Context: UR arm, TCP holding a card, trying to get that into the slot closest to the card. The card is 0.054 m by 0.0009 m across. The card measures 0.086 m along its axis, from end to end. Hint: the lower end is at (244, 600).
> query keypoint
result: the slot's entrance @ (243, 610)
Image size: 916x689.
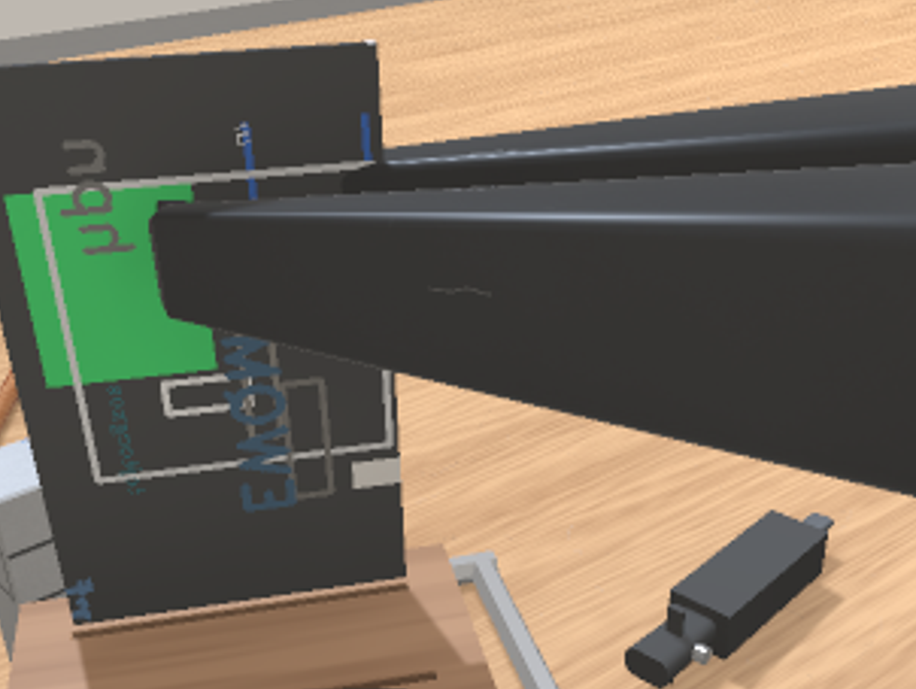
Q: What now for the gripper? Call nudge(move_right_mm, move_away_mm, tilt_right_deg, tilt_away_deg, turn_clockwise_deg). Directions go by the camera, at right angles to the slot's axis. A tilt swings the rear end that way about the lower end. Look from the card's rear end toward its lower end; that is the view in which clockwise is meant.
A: nudge(-0.3, 0.0, 0, 0, 0)

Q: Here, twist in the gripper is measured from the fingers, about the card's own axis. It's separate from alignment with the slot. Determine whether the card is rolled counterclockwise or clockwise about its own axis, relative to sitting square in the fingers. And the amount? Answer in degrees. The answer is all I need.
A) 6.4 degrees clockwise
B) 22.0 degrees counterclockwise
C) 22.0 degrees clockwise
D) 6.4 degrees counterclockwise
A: B
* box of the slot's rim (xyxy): [75, 583, 404, 638]
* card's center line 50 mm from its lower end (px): (203, 318)
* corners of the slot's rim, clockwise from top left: (76, 631), (402, 583), (404, 589), (75, 638)
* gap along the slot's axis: 2.0 mm
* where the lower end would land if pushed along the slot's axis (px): (245, 609)
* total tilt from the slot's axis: 0.3 degrees
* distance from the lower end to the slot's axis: 0.3 mm
